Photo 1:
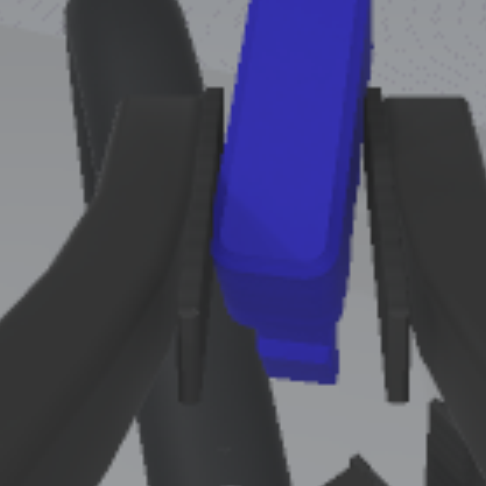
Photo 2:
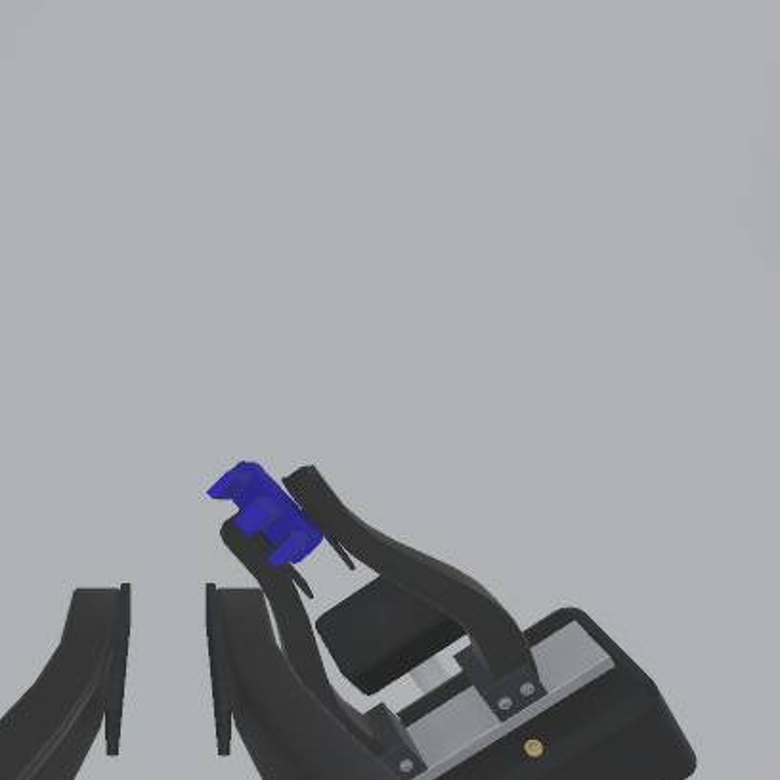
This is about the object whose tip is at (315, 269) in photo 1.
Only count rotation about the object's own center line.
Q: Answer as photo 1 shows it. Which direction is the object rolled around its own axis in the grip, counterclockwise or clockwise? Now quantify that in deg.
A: Clockwise, 8°

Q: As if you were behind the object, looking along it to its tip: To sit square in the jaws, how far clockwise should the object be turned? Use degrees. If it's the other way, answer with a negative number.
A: -8

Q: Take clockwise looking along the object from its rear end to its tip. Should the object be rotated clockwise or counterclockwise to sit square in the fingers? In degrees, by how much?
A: Counterclockwise, 8°

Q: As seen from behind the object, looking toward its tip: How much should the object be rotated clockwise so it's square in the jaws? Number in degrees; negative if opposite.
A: -8
